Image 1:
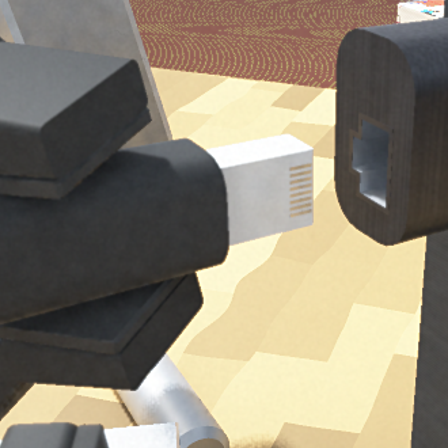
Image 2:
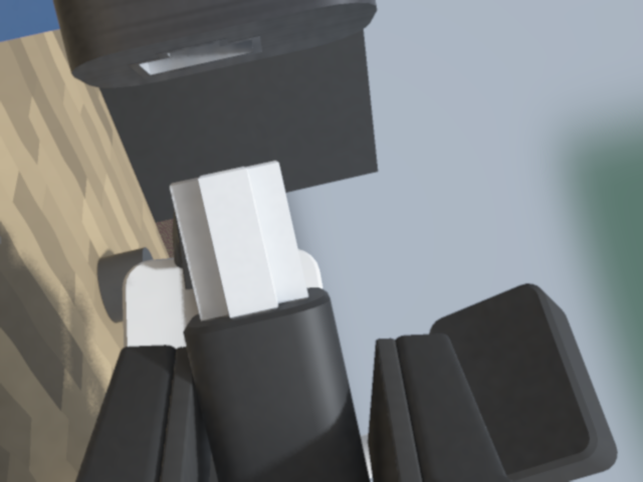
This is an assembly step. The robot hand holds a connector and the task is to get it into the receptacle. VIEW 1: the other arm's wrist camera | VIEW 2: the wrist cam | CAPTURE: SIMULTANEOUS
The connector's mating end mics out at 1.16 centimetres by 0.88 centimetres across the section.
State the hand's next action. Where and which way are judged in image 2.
It's lined up and straight, so slide it straight in.
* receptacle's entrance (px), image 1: (374, 163)
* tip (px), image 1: (302, 179)
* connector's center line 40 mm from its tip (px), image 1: (14, 244)
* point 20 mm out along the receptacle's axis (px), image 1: (256, 189)
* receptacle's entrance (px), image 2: (198, 57)
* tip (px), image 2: (226, 172)
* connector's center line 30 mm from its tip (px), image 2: (286, 435)
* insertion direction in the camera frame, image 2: [-0.22, -0.97, -0.08]
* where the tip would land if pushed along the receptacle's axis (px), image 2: (198, 57)
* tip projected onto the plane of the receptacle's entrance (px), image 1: (373, 163)

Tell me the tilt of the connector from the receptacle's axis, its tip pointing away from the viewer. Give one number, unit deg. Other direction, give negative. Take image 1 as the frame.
-0.6

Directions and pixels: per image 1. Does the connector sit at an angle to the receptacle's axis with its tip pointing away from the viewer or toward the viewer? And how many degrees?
toward, 0.6°

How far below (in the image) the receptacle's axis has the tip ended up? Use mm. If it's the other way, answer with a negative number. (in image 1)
0
